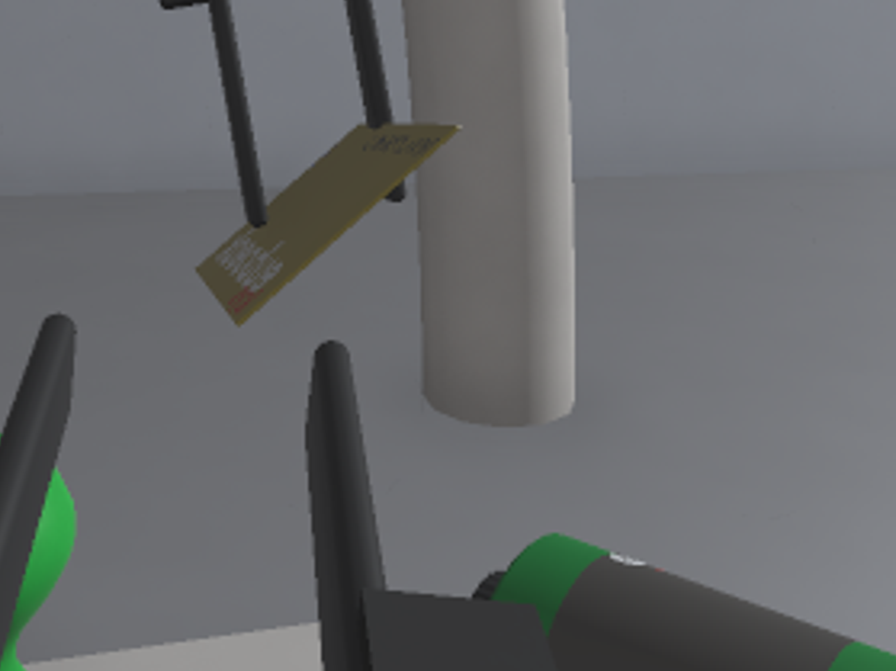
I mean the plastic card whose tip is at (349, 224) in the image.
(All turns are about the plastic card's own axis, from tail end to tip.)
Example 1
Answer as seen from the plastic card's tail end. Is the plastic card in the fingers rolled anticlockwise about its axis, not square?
No
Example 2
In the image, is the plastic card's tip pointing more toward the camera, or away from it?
Toward
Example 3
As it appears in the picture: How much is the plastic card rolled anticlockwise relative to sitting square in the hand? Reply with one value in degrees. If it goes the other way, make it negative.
+31
